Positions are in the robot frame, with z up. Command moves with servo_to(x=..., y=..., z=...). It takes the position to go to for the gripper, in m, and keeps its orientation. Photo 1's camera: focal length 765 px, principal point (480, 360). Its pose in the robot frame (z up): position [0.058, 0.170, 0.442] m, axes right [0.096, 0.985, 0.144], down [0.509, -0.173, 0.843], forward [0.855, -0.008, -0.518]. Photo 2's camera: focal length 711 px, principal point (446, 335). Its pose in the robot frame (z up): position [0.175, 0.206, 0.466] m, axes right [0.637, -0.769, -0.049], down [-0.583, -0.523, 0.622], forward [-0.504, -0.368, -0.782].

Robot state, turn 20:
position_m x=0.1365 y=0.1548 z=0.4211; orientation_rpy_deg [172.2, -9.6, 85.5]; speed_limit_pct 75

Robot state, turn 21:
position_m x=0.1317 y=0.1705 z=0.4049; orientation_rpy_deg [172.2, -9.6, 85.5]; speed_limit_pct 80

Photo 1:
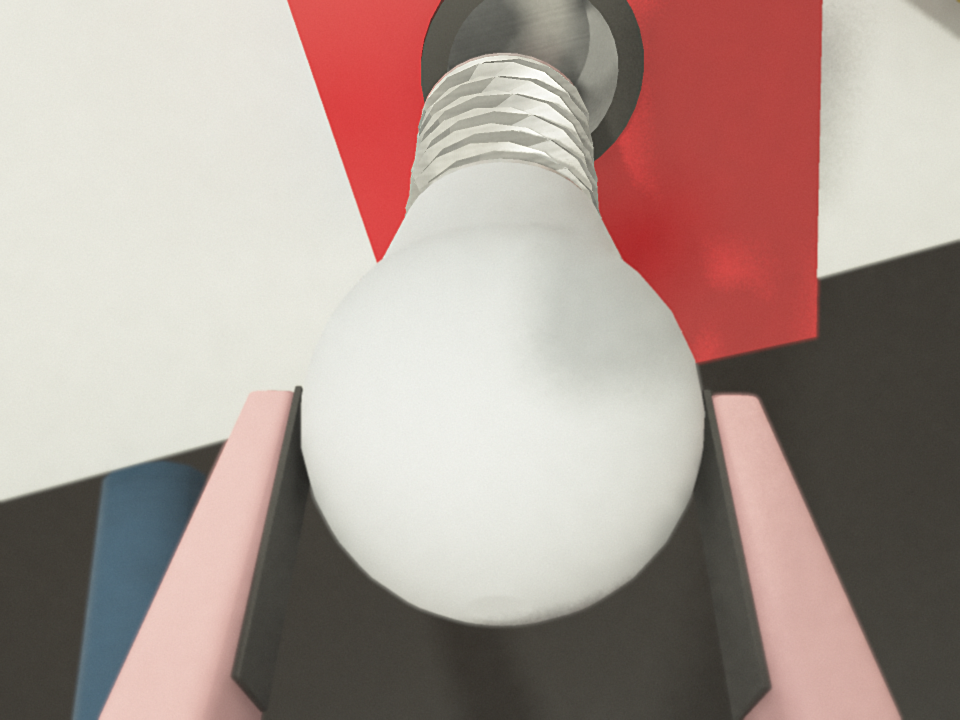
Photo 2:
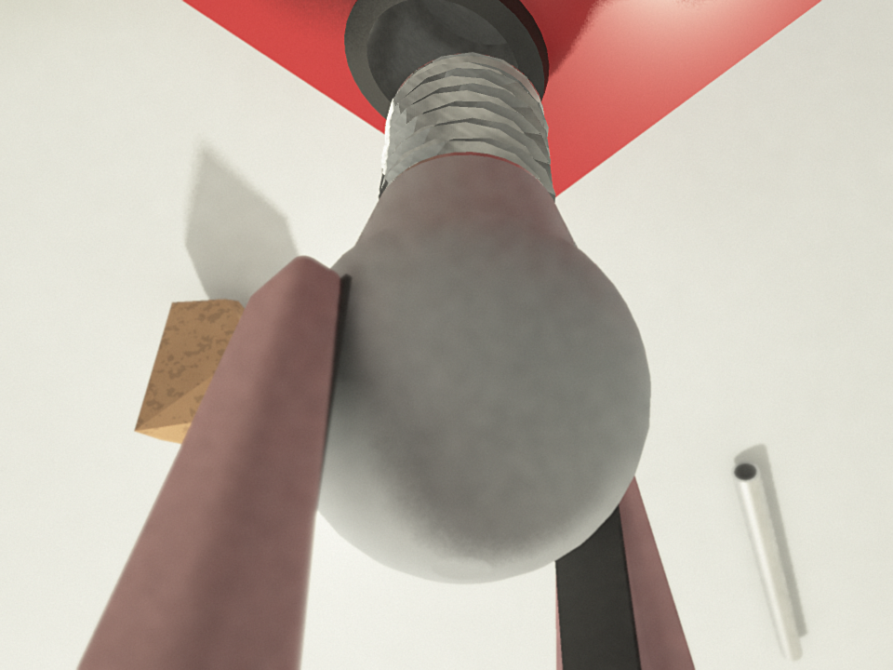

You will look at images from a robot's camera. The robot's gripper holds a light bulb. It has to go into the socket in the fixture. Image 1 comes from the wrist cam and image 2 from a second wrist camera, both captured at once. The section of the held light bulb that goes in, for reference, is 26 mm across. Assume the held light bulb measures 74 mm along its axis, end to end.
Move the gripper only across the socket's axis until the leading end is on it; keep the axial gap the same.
servo_to(x=0.1279, y=0.1765, z=0.4033)
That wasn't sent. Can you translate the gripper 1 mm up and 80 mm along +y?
servo_to(x=0.1317, y=0.2505, z=0.4059)
